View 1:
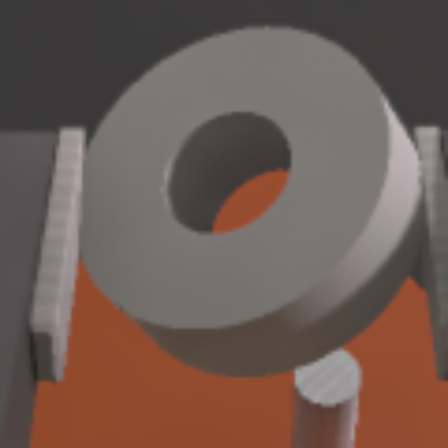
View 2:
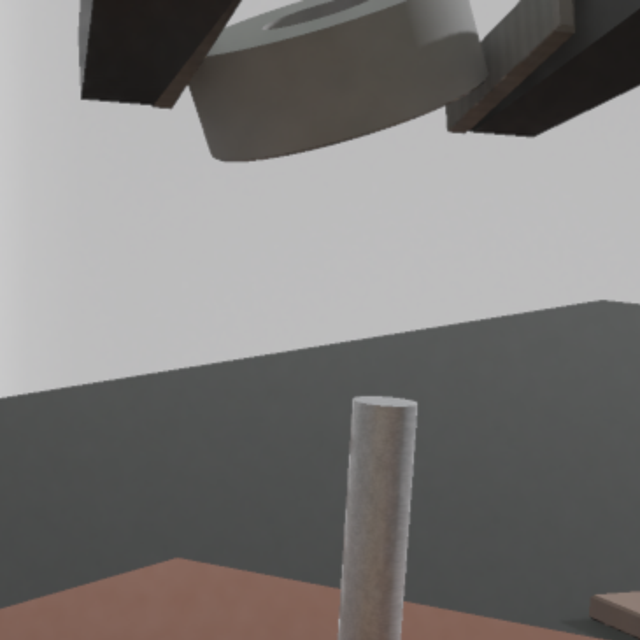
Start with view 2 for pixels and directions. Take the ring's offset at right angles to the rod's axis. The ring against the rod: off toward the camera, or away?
toward the camera
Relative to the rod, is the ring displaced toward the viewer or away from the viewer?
Toward the viewer
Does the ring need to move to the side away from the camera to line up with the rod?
Yes
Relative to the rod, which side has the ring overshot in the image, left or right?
Left
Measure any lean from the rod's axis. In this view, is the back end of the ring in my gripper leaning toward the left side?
Yes
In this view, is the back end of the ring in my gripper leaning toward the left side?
Yes
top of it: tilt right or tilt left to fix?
right
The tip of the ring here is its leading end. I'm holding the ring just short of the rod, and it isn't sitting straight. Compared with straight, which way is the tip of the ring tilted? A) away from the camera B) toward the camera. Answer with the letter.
A
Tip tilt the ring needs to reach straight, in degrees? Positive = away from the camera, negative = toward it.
-10.2°
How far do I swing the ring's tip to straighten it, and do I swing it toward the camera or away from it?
10.2°, toward the camera
